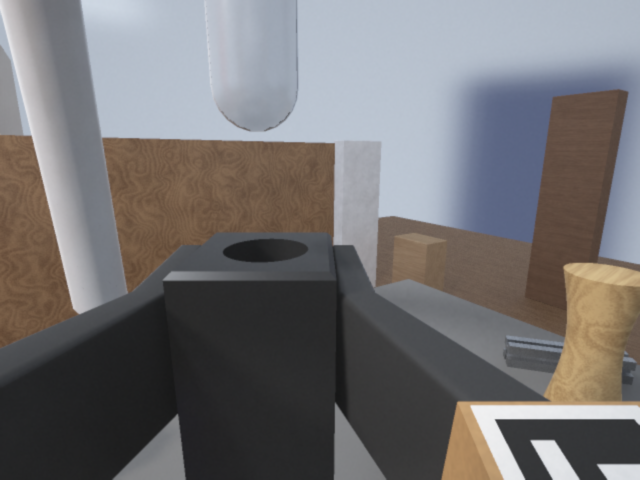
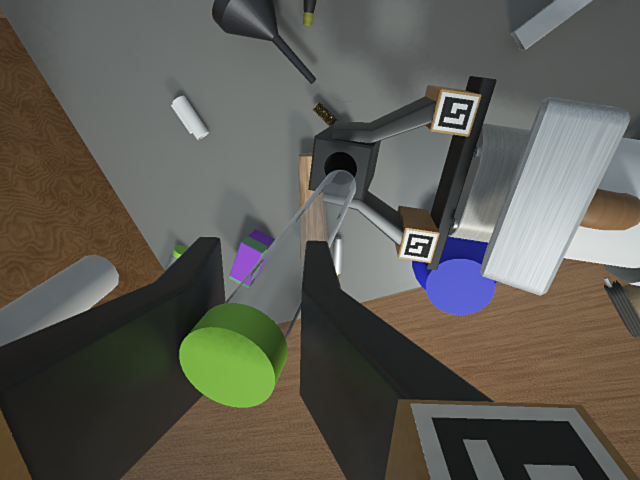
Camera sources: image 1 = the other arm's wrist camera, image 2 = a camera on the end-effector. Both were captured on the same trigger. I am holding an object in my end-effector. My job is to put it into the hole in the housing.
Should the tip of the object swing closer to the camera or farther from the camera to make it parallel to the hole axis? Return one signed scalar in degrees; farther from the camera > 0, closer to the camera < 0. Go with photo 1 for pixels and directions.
-1
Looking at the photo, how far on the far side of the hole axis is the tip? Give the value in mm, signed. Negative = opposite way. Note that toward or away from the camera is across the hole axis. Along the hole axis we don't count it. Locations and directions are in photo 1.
-4.7
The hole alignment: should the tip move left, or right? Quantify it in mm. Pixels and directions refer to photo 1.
0.7 mm right
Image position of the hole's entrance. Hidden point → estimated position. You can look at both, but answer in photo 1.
(266, 249)
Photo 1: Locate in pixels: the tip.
(257, 131)
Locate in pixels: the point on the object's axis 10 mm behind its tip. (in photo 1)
(254, 61)
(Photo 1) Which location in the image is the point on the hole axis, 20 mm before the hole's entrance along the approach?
(261, 135)
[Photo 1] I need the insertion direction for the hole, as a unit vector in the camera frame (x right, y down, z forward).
[0.00, 0.97, 0.25]
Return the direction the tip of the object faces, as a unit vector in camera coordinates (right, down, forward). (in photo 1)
[0.00, 0.96, 0.27]
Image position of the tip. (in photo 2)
(342, 182)
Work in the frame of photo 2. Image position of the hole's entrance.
(340, 168)
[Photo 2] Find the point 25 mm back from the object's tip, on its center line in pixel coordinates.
(330, 201)
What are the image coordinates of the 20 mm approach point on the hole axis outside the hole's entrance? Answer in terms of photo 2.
(331, 179)
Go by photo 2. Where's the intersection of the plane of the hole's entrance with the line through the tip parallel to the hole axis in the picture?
(350, 170)
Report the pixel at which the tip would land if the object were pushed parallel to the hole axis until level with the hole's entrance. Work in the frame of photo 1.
(262, 257)
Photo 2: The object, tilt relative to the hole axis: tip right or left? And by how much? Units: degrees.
1° left
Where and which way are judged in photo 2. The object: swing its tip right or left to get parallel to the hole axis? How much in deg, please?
1° right
